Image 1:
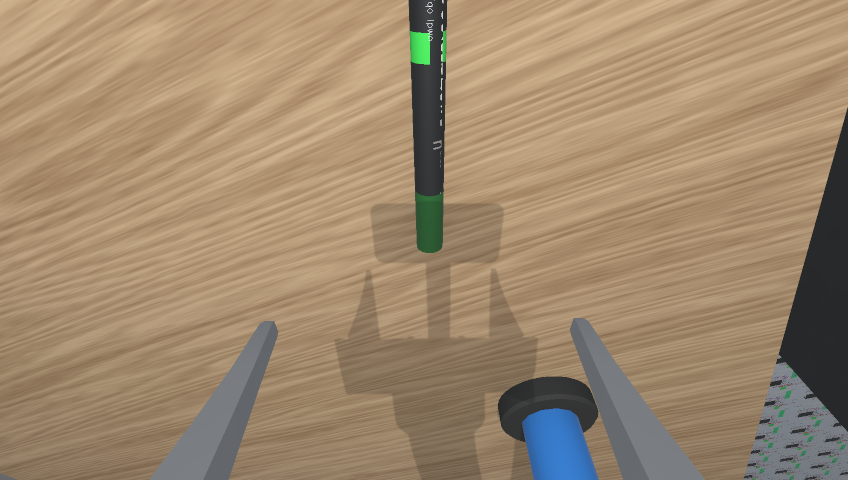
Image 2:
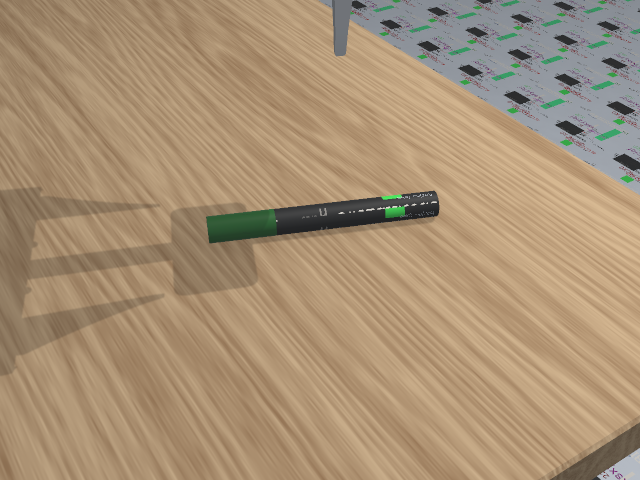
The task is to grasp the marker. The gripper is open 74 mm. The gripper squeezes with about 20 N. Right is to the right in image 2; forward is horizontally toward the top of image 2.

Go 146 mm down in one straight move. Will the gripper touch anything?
Yes
